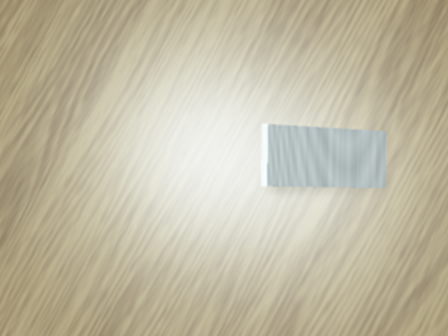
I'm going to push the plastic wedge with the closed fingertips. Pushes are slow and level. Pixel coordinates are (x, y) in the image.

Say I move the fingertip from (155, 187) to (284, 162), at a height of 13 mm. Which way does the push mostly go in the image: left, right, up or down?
right

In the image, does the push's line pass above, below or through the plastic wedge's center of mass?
Through it

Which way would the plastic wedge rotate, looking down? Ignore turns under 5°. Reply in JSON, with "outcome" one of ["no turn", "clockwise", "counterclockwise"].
{"outcome": "no turn"}
